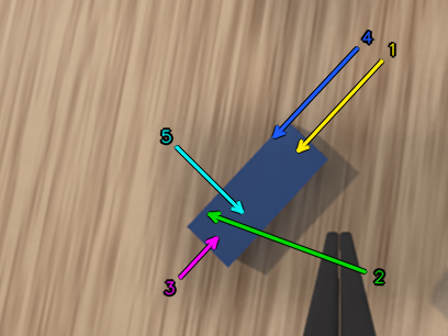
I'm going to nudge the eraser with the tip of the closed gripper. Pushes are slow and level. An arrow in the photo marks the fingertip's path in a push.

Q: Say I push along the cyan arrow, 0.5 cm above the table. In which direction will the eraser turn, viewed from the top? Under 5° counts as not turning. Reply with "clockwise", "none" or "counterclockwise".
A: counterclockwise
